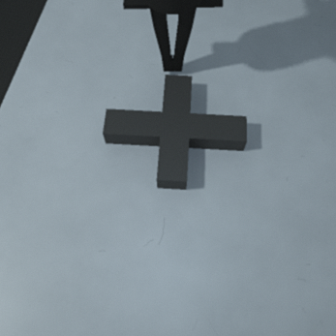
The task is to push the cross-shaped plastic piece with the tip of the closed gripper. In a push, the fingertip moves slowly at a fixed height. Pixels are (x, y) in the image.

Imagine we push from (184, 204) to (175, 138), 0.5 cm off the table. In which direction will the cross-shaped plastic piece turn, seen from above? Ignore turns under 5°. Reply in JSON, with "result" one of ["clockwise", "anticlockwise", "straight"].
{"result": "straight"}
